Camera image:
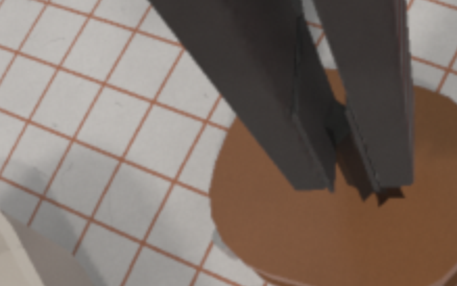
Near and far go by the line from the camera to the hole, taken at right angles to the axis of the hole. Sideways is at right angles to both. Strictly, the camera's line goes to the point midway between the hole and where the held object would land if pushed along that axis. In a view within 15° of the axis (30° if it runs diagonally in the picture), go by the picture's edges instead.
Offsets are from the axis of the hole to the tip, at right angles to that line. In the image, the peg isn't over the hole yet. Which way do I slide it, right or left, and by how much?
Right, 3 mm
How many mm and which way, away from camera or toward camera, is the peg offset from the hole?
2 mm away from the camera.
